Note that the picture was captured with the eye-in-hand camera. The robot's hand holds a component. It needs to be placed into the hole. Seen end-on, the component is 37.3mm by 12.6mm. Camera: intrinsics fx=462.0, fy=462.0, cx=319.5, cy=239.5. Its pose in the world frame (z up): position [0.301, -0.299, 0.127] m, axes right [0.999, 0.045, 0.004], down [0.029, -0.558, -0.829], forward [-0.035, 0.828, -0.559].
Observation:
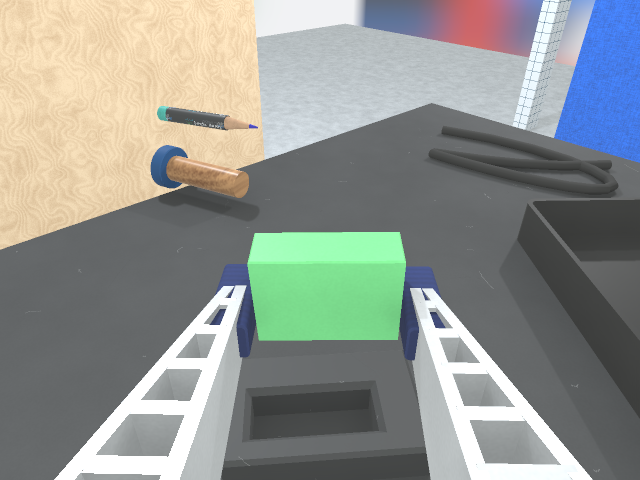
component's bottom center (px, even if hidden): x=328, y=324
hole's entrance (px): x=313, y=409
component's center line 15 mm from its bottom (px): x=327, y=283
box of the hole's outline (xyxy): [248, 385, 379, 436]
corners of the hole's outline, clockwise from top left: x=251, y=392, x=370, y=385, x=379, y=427, x=248, y=436
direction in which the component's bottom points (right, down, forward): [0.03, 0.81, 0.59]
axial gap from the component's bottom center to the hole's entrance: 38.2 mm
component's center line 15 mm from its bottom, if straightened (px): x=329, y=282
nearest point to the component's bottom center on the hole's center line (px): x=312, y=324

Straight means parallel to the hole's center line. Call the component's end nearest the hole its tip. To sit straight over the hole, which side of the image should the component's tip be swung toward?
Left

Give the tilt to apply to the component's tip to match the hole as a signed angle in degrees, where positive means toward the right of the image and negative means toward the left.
-2°

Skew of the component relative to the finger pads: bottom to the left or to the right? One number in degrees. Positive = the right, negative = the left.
+1

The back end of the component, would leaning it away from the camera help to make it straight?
Yes

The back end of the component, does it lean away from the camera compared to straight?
No

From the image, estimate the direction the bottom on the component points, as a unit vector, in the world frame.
[0.03, 0.04, -1.00]

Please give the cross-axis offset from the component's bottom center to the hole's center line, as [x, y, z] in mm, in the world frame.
[-4.4, -0.2, 0.0]

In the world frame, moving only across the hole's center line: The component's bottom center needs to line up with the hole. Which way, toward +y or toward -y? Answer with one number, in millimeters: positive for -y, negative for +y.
+0.2

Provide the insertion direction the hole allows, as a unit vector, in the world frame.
[0.00, 0.00, -1.00]

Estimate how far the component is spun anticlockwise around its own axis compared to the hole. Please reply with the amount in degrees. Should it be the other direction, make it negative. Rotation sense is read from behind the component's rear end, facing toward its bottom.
-6

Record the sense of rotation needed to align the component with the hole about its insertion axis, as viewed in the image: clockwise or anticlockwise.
anticlockwise

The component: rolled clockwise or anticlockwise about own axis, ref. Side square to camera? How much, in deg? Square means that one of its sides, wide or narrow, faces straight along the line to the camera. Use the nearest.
clockwise, 1 degree
